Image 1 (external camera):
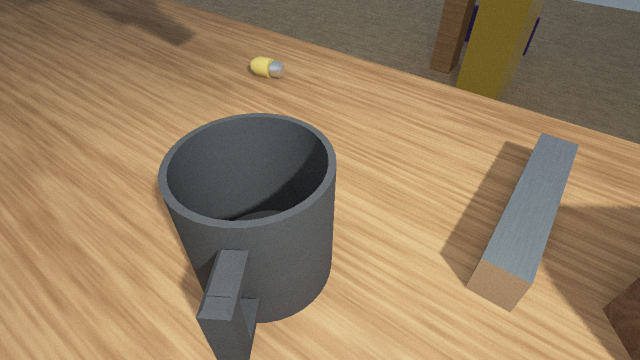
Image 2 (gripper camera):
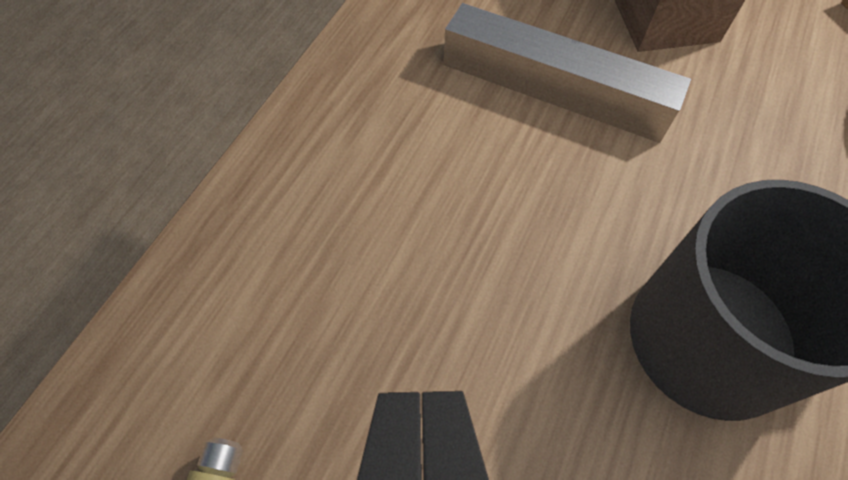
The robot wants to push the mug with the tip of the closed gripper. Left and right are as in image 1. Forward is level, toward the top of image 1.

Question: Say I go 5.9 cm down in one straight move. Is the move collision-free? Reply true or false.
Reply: true
